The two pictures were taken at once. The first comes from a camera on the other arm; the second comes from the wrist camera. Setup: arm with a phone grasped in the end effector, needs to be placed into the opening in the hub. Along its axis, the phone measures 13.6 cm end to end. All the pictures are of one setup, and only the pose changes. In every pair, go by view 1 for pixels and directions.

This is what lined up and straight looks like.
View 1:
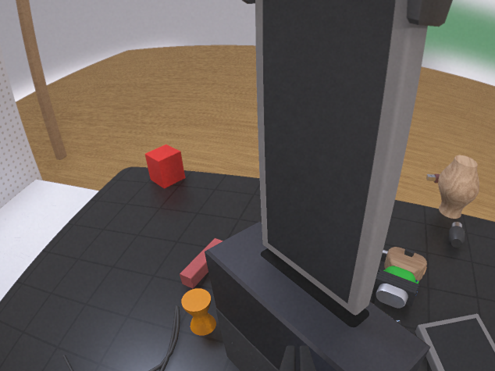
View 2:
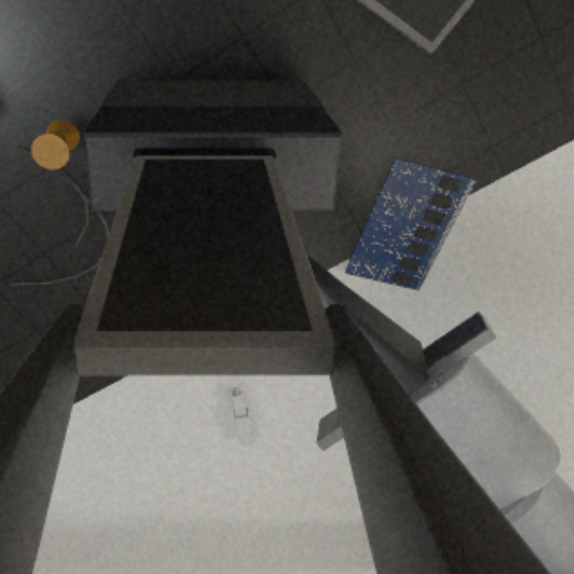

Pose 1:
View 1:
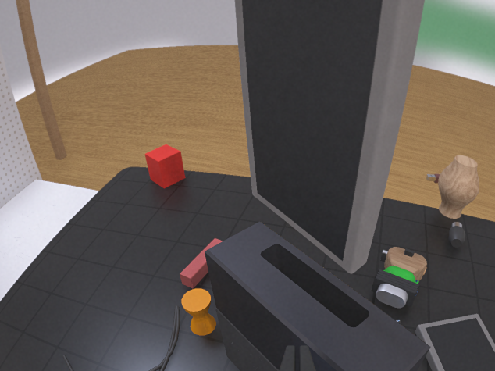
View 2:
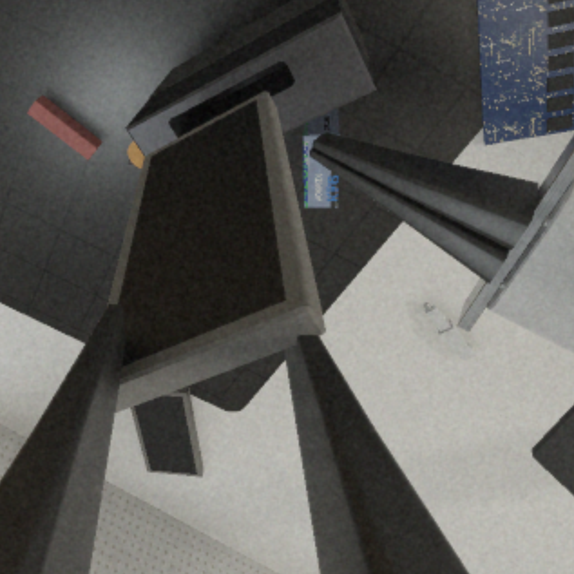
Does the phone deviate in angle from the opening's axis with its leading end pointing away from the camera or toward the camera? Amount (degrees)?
Away, 9 deg

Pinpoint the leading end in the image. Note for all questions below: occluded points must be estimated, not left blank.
[305, 225]

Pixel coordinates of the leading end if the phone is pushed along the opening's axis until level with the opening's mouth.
[302, 275]

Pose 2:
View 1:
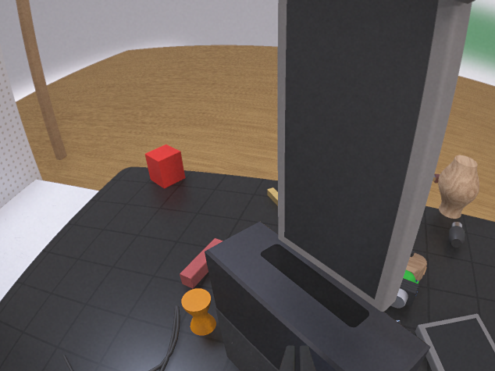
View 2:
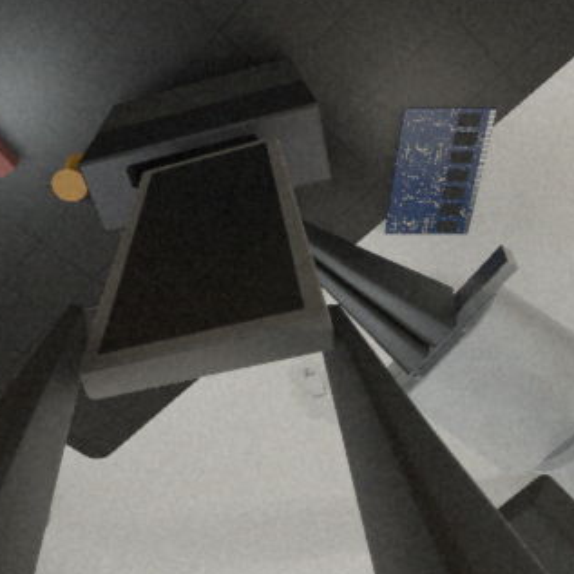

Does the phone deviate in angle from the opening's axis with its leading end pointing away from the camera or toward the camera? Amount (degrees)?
0 deg

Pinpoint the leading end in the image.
[333, 267]

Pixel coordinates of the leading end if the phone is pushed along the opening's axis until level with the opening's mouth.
[330, 290]
